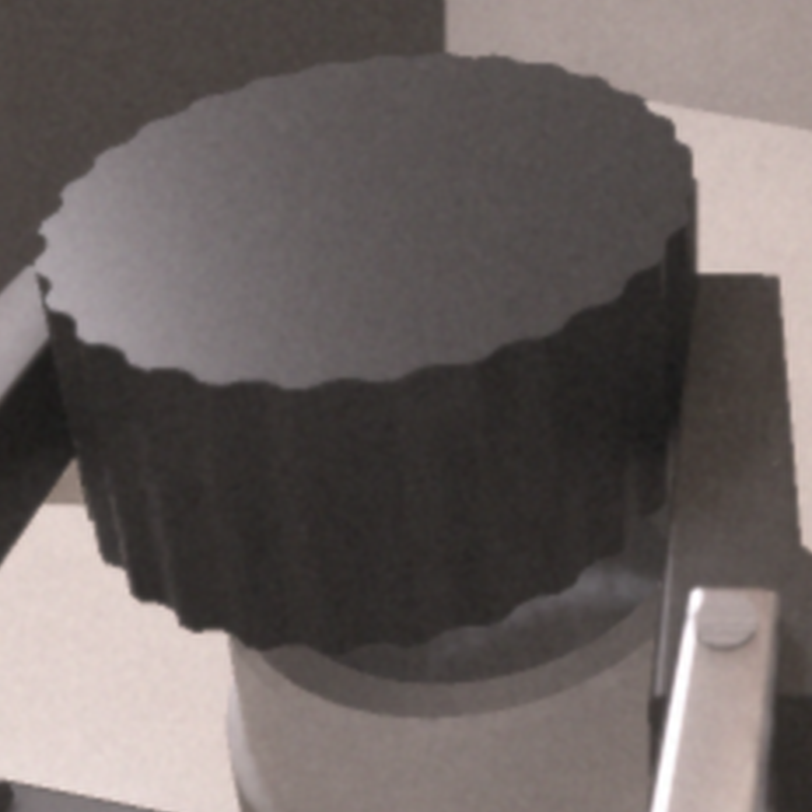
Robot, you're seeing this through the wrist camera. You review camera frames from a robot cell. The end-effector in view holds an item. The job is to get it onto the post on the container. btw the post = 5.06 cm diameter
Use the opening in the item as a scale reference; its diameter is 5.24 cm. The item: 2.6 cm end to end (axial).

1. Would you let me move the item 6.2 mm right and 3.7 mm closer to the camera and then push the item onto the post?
Yes. It's already straight, so go ahead.
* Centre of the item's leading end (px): [408, 417]
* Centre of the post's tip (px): [483, 513]
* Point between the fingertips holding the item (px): [408, 327]
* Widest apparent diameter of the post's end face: 501 px
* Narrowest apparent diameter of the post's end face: 340 px
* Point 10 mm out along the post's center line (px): [475, 434]
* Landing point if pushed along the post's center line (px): [418, 501]
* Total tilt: 1°
